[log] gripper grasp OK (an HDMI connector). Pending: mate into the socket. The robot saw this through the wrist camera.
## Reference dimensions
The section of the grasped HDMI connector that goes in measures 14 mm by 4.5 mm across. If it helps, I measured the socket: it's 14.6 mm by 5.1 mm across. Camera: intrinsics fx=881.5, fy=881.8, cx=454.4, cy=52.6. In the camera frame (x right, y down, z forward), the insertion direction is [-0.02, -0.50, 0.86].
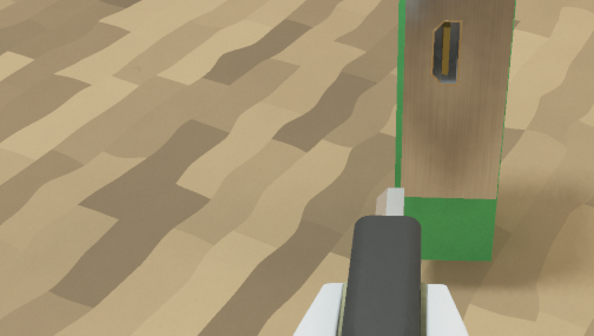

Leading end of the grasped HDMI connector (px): [390, 220]
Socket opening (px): [446, 53]
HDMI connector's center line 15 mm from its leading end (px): [386, 284]
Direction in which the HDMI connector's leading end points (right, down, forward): [-0.02, -0.49, 0.87]

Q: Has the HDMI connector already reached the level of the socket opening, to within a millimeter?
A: No
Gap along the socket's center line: 42.2 mm
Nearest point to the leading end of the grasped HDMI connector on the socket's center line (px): [448, 183]
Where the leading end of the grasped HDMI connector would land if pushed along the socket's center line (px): [399, 86]

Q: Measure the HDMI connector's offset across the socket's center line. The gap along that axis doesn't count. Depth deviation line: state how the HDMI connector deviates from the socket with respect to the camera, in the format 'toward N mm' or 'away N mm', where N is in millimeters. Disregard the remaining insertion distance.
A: away 8.2 mm

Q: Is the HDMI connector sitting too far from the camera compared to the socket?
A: Yes

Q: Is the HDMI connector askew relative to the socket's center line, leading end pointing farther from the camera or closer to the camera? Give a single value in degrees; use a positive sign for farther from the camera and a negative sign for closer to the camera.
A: 1

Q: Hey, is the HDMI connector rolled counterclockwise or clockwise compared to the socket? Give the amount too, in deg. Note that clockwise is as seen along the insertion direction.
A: 1° counterclockwise
